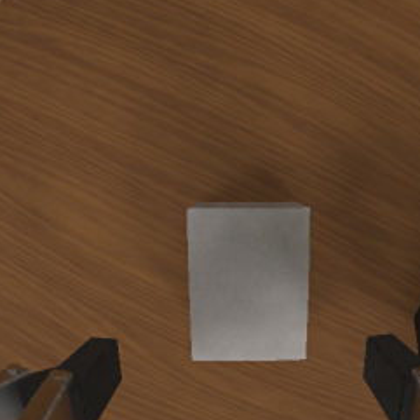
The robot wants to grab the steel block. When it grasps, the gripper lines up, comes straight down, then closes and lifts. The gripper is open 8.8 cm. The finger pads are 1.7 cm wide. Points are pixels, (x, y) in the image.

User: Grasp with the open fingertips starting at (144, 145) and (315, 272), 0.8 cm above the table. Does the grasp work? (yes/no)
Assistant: no
